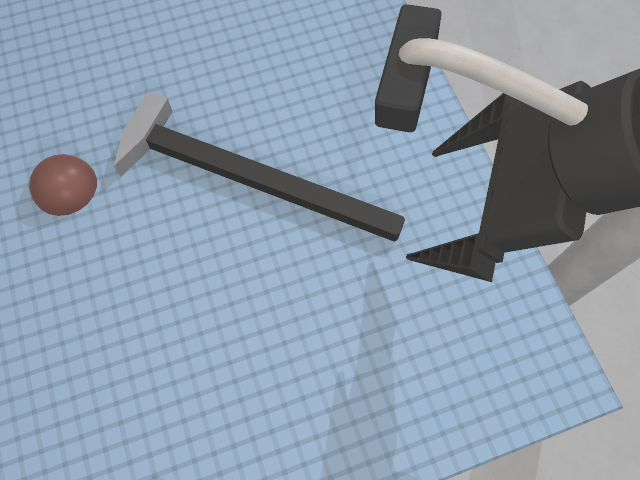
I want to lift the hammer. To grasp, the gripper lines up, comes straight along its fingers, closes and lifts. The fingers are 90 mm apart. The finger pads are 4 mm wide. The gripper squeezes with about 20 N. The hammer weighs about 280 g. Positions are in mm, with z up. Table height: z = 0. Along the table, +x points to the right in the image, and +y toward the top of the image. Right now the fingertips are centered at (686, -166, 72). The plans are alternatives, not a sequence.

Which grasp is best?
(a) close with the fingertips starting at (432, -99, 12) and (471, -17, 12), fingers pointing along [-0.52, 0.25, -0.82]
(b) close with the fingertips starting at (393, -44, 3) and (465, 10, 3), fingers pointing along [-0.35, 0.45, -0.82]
(a)

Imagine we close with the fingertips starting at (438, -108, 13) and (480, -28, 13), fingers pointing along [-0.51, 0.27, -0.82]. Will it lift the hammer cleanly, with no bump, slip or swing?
Yes.

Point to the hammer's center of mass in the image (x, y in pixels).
(164, 137)

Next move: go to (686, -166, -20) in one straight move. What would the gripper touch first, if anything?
The table

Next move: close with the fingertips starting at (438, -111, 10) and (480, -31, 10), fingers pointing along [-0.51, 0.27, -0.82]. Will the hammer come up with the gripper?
Yes.

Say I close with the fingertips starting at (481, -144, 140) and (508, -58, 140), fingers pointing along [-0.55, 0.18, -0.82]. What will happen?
The fingers miss it, and close on air.

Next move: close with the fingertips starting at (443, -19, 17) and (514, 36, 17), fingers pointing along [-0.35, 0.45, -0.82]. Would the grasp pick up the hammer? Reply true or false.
false

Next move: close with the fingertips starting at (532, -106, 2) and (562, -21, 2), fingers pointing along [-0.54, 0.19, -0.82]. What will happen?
A finger hits the hammer on the way in.

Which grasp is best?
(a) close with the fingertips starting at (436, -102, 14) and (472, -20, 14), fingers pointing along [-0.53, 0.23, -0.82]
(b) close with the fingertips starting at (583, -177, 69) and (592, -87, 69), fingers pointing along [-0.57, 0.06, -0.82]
(a)
